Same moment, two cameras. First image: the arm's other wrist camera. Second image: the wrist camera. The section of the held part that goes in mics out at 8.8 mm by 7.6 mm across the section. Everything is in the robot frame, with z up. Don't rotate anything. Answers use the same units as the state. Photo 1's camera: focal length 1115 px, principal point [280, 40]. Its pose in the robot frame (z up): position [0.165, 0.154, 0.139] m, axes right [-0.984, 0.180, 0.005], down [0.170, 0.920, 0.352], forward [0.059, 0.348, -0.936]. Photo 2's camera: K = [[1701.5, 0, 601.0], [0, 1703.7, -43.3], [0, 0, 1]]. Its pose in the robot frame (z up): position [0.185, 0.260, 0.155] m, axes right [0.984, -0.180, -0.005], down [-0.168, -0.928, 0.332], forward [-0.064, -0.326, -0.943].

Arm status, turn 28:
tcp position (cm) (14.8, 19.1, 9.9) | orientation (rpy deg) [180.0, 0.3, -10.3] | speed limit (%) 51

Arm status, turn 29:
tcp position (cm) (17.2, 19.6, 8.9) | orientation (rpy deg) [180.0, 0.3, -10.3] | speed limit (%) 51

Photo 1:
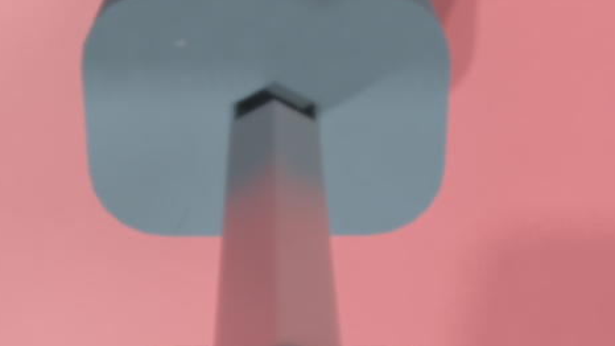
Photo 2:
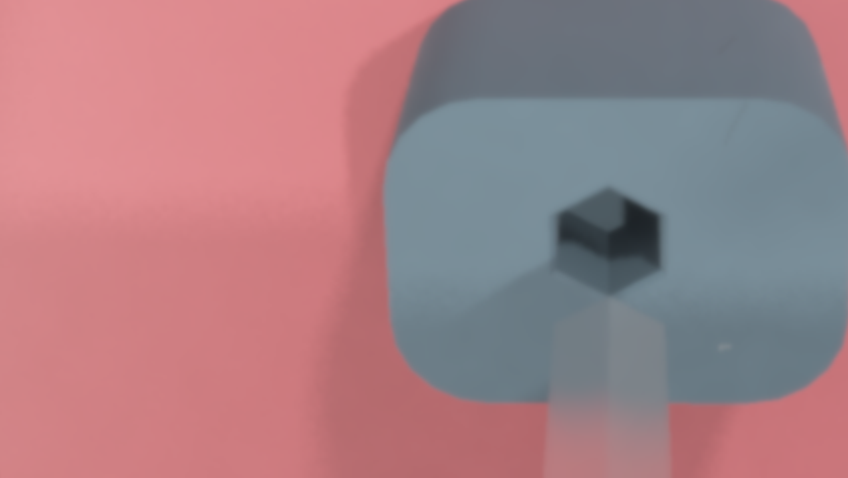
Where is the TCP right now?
(17.2, 19.6, 8.9)

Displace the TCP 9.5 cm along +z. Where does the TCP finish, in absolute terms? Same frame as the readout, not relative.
(17.2, 19.6, 18.4)

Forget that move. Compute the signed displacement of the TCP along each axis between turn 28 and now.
(2.4, 0.5, -1.0)
